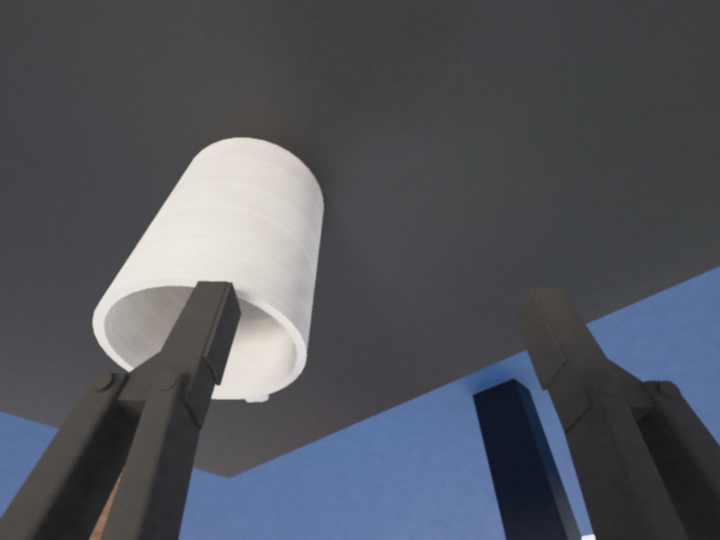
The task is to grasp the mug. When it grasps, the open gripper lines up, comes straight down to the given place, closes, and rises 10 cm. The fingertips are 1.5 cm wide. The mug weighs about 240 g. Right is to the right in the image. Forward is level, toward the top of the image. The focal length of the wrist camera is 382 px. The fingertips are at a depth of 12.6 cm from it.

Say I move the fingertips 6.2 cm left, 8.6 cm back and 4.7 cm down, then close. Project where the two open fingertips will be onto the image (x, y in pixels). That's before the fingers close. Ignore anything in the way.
(181, 339) and (346, 341)

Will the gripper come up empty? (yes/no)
no

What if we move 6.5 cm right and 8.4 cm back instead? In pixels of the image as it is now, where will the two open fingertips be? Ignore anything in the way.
(411, 416) and (604, 418)

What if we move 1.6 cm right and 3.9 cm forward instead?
(266, 196) and (624, 205)

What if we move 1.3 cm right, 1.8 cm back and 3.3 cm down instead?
(294, 267) and (514, 272)

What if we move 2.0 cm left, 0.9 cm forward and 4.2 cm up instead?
(102, 404) and (503, 409)

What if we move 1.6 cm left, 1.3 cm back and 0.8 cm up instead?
(192, 341) and (470, 346)

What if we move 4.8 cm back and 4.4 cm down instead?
(279, 296) and (466, 300)

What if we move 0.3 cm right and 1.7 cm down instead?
(257, 262) and (515, 267)

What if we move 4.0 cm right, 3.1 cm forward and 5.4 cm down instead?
(359, 133) and (606, 140)
